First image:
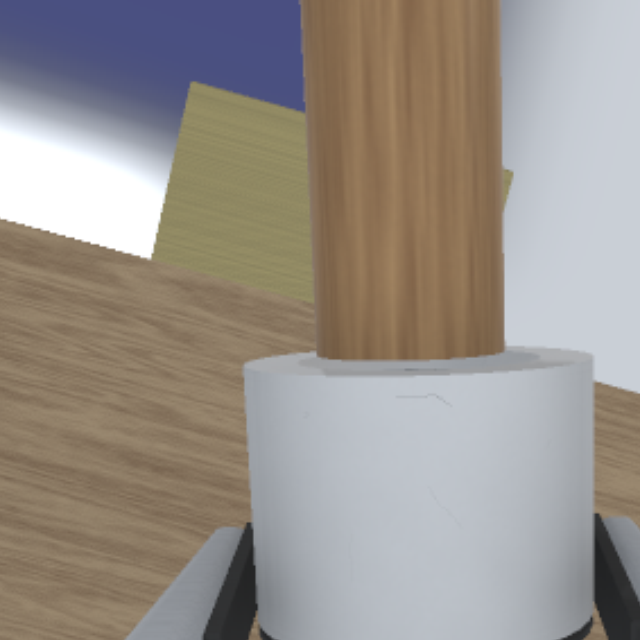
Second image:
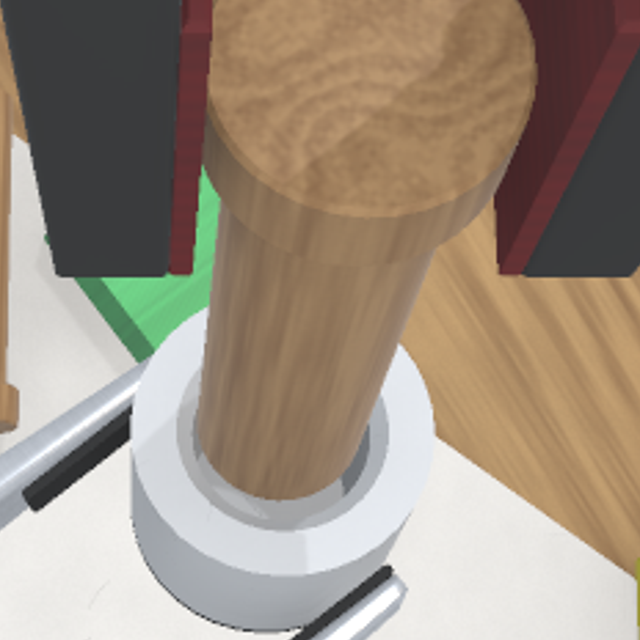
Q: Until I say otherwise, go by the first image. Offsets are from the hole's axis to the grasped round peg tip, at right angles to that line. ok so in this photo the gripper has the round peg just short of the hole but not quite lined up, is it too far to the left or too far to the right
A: too far to the left
